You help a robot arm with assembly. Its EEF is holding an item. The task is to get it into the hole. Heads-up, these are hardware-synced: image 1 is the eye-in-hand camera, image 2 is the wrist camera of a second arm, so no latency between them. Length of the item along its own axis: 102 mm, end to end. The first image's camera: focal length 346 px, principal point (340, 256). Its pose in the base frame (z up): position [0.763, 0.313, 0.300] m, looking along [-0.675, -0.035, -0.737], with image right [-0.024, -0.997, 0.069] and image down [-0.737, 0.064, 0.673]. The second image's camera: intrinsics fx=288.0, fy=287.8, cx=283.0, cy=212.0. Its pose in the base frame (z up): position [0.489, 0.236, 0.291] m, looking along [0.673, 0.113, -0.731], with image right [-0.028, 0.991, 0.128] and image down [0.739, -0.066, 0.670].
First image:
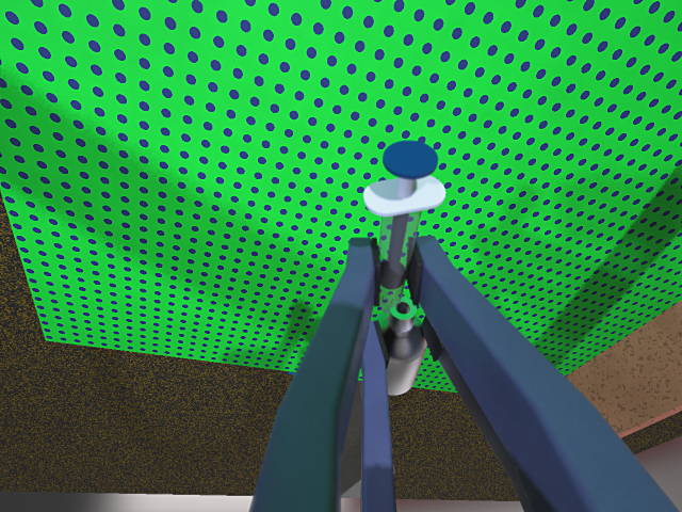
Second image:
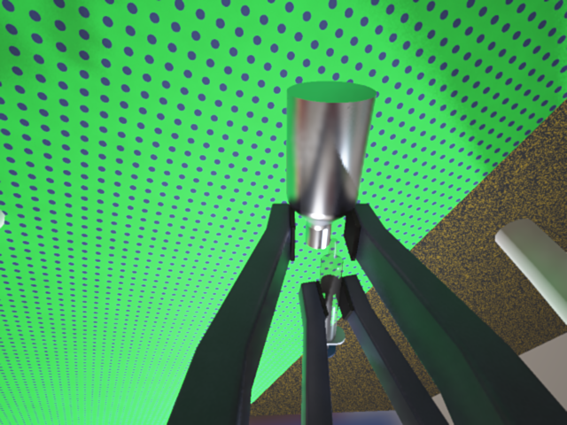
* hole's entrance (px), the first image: (402, 308)
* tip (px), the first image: (385, 309)
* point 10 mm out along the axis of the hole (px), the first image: (404, 297)
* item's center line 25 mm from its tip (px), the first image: (389, 286)
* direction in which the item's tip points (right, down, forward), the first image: [0.03, 0.58, 0.81]
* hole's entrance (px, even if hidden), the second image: (317, 240)
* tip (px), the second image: (333, 240)
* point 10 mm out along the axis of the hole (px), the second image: (316, 253)
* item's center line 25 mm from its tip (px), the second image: (331, 272)
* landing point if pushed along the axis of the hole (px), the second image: (333, 239)
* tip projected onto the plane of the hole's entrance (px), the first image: (385, 310)
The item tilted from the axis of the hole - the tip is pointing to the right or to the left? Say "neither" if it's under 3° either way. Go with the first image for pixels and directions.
neither
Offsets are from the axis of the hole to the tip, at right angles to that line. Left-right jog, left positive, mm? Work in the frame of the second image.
9.3 mm
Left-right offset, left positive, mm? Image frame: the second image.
-9.3 mm
